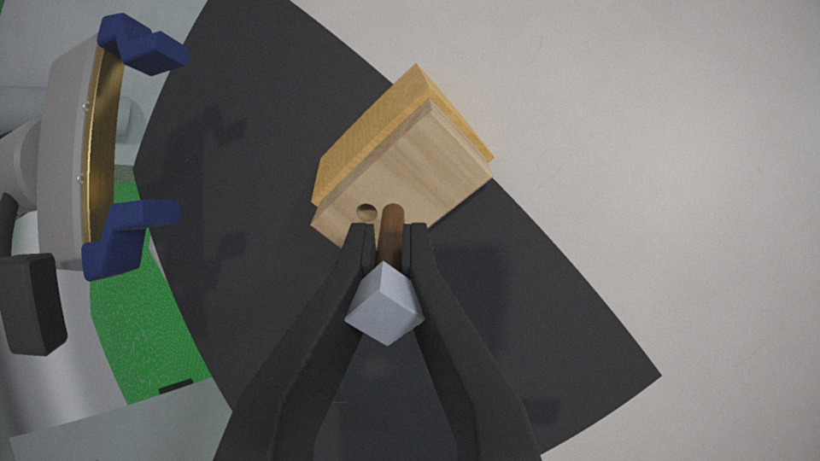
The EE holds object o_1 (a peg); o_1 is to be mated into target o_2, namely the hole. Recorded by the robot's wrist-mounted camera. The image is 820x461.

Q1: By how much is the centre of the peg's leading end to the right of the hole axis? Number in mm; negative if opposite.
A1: 9.5
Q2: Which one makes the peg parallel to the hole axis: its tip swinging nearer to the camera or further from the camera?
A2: nearer
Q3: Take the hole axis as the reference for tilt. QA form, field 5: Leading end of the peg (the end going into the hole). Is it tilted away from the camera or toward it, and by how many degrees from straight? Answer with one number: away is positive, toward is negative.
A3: 2°
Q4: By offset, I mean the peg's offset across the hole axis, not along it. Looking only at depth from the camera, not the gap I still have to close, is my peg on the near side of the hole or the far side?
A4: It's on the near side.
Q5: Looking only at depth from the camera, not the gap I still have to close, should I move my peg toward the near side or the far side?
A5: Toward the far side.
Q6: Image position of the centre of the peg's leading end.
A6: [393, 213]
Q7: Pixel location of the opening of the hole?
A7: [366, 213]
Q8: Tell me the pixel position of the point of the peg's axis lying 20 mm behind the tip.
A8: [390, 246]
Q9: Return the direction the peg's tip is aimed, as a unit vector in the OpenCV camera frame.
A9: [0.00, -0.53, 0.85]
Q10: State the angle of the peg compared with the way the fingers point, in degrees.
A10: 9
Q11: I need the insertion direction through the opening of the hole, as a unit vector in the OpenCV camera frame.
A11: [0.00, -0.56, 0.83]
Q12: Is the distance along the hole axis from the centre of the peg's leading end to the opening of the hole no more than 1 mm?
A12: no
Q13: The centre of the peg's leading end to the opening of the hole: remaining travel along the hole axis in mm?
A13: 10.1 mm
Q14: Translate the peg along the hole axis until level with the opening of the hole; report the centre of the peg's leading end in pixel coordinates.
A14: [394, 198]
